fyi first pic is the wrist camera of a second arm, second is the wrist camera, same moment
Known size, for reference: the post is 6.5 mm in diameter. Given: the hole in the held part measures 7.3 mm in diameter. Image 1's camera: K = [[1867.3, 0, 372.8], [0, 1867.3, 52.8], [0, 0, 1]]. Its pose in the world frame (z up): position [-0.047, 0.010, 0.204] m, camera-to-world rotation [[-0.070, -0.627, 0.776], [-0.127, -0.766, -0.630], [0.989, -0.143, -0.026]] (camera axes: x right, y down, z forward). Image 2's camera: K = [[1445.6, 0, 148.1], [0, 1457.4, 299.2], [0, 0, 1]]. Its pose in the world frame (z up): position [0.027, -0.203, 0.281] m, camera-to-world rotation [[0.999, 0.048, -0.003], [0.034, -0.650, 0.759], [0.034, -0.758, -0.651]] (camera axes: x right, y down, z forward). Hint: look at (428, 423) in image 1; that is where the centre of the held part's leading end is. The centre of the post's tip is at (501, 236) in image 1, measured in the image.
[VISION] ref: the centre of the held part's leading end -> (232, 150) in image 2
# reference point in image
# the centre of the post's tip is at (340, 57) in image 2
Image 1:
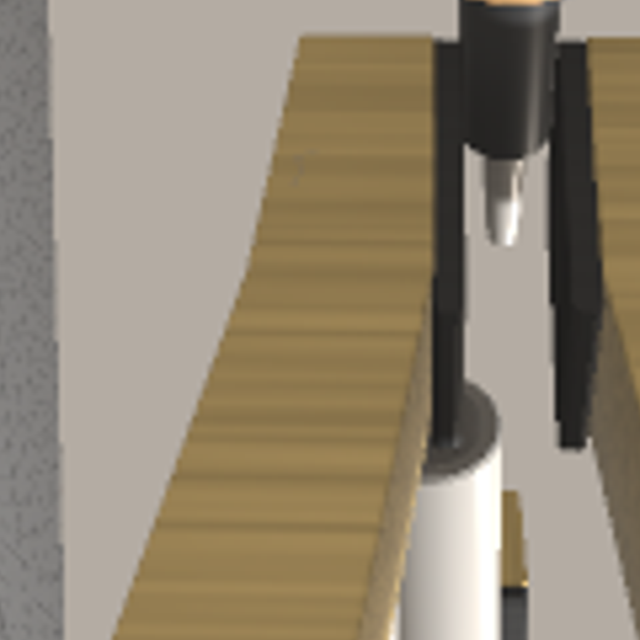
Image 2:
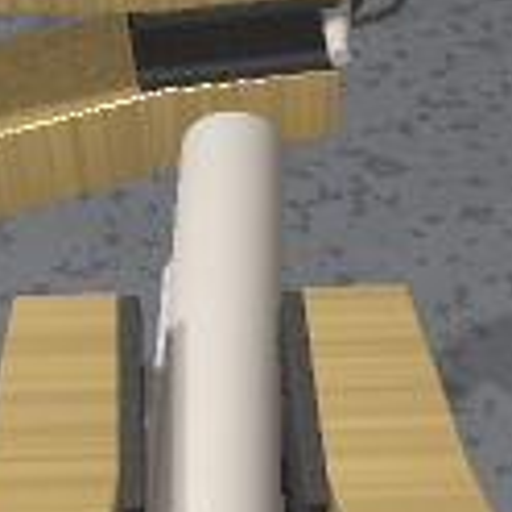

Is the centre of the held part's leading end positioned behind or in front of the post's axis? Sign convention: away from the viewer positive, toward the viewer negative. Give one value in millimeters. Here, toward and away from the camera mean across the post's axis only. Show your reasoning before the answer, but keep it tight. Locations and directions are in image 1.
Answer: Image 1: leading end at (428, 423), post at (501, 236)
Image 2: leading end at (232, 150), post at (340, 57)
Let g be the gap along the axis, d the offset away from image 1's camera, and s the offset to the right in image 1
s ≈ -4.7 mm
In image 1 it looks 12.7 mm out along the axis: 0.71 g - 0.7 d - 0.02 s = 12.7
In image 2 it looks -10.9 mm across the axis (right is positive): 1.0 d + 0.07 s = -10.9
Solving: g = 7.3 mm, d = -10.6 mm
Answer: -10.6

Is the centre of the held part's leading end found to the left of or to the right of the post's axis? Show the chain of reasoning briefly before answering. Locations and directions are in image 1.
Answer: Leading end at (428, 423), post at (501, 236)
Gap along the axis ≈ 7.3 mm
Pushed straight on, it lands at (428, 350)
Its miss has a component of 70.7 px to the left
Scale that way ≈ 15.01 px/mm
Offset = 70.7 / 15.01 = 4.7 mm
Answer: left

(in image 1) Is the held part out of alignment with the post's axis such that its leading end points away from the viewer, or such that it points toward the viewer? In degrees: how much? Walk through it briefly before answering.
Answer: Leading end at (428, 423)
20 mm back along its center line: (430, 608)
If it were straight, that would be at (428, 600)
The difference has a component of 7.8 px toward the viewer
At about 11.66 px/mm, that's 7.8 / 11.66 = 0.7 mm
Its rear end leans asin(0.7 / 20) = 2° that way, so its leading end points away from the viewer
Answer: away, 2°

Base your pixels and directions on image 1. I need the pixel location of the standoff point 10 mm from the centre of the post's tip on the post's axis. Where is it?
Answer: (498, 335)

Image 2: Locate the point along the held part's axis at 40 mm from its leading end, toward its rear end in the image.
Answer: (216, 491)

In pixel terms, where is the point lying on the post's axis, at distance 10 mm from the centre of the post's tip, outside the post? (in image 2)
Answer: (345, 125)

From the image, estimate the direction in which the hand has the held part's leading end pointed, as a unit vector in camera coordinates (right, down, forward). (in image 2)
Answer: [0.07, -0.72, 0.69]

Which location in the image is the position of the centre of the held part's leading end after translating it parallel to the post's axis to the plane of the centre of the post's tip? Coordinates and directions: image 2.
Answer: (232, 101)

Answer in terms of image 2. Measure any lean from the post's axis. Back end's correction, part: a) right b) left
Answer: a

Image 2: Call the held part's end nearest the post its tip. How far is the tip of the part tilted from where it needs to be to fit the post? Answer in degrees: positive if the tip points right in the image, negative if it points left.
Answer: +2°
